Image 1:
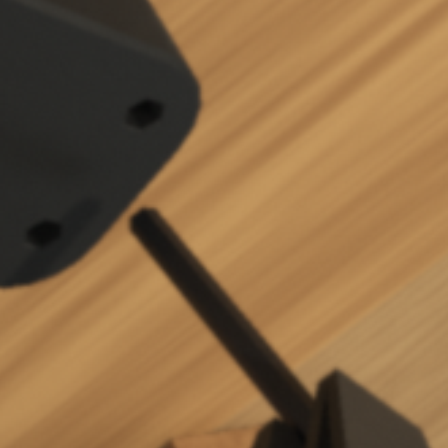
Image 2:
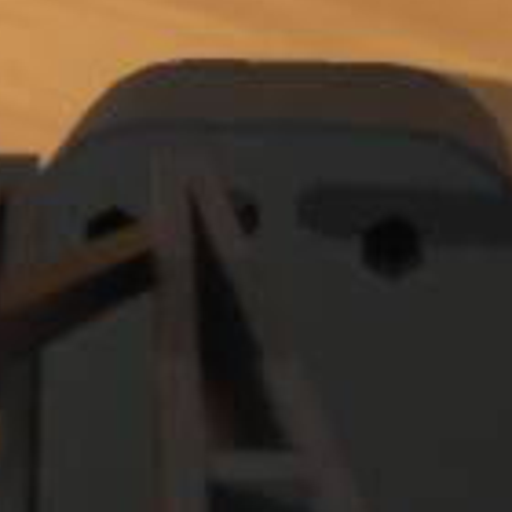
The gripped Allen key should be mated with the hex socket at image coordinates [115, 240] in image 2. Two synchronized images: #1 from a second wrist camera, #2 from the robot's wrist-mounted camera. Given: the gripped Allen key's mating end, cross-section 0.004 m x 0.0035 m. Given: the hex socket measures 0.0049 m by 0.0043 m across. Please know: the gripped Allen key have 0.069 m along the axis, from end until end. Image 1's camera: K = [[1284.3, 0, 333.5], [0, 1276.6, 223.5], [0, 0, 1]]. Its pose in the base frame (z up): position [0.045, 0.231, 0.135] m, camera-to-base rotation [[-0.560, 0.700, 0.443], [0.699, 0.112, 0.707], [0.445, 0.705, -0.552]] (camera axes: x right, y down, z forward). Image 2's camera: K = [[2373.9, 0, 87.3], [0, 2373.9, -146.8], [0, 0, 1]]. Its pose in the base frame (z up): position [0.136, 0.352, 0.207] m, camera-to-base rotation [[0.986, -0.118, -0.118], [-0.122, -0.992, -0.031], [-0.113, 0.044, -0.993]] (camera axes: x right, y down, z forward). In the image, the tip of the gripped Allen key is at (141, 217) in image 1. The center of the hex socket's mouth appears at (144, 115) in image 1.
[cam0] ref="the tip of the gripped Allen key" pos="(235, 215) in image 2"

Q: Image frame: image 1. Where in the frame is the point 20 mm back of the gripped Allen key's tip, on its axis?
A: (236, 333)

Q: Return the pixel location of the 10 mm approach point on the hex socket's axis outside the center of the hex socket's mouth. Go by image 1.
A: (177, 174)

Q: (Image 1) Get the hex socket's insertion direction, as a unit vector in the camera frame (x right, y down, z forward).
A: [-0.44, -0.71, 0.55]

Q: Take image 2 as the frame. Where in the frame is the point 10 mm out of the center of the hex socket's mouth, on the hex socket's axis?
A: (101, 269)

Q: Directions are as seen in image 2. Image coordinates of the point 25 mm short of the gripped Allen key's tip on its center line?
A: (161, 249)

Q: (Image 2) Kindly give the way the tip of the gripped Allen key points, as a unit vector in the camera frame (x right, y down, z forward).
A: [0.24, 0.07, 0.97]

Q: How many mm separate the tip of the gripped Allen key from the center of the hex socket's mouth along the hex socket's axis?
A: 7.0 mm

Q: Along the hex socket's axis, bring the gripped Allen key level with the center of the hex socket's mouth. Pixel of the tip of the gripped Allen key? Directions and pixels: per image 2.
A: (240, 197)

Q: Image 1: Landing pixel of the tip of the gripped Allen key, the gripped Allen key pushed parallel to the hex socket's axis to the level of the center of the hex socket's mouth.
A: (120, 176)

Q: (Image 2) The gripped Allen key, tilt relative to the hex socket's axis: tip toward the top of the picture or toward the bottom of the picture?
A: Down

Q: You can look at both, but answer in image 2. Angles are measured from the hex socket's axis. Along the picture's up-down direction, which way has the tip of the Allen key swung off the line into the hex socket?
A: Downward

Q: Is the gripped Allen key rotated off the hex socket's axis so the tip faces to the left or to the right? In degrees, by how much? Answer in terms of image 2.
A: 7° right

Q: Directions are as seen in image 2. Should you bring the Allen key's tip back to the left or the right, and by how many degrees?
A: The left, 7°

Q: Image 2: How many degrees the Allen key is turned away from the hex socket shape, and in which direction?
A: 6° counterclockwise

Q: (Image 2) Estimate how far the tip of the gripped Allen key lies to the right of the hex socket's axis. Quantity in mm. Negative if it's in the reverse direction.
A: 9.1

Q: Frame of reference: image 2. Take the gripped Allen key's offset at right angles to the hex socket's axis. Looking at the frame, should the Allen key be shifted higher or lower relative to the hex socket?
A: Lower

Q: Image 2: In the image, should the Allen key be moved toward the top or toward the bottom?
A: Bottom
